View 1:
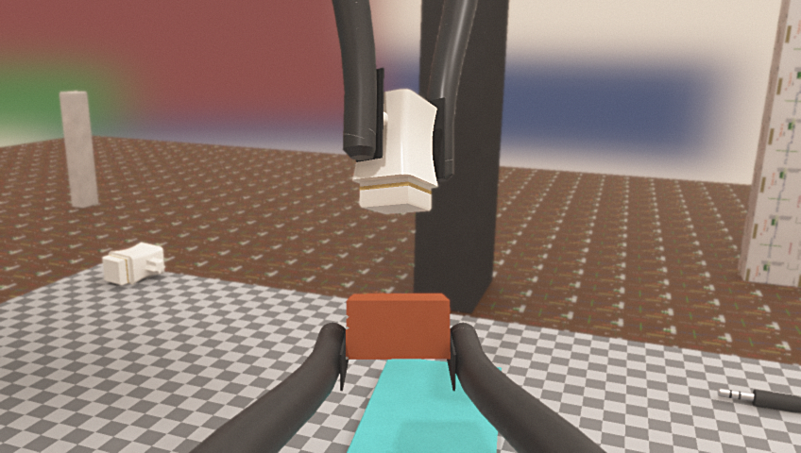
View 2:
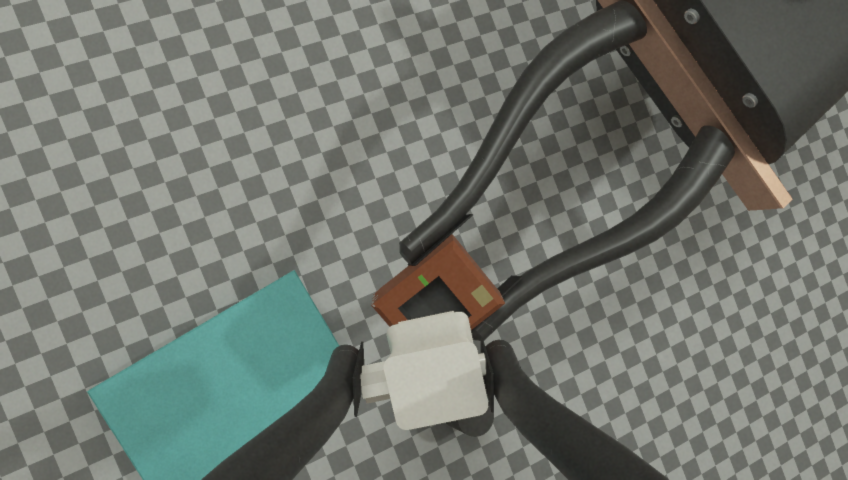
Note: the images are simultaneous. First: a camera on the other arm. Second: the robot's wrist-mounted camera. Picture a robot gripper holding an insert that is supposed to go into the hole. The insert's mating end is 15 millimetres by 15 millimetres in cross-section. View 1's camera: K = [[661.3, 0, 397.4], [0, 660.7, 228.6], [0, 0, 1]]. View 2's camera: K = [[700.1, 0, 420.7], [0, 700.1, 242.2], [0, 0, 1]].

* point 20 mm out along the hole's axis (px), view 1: [395, 223]
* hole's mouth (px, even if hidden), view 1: [395, 295]
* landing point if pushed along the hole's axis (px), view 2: [429, 315]
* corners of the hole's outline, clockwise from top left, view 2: [397, 308], [438, 275], [471, 315], [430, 347]
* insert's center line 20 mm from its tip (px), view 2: [434, 369]
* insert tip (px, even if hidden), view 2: [431, 341]
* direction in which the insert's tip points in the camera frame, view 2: [-0.02, -0.19, 0.98]
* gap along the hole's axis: 24.3 mm
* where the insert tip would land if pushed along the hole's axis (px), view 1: [396, 295]
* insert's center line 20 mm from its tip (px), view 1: [395, 140]

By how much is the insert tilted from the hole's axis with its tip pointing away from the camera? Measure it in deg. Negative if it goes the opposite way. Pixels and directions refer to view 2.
0.0

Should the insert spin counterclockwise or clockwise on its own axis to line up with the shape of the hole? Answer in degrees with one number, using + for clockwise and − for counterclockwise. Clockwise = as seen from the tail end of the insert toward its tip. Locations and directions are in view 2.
-27.2

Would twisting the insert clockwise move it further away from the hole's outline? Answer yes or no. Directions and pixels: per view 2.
Yes

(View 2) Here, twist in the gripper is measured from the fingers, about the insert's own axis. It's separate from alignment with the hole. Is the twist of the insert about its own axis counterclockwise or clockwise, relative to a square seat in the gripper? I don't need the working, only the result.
counterclockwise
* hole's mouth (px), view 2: [434, 311]
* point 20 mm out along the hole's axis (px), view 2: [437, 332]

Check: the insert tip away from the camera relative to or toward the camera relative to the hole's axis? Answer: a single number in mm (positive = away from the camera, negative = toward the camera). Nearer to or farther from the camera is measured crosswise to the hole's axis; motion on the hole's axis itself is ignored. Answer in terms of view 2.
0.9

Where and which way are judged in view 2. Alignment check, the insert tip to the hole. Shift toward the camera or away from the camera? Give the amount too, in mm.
0.9 mm toward
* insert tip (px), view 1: [396, 209]
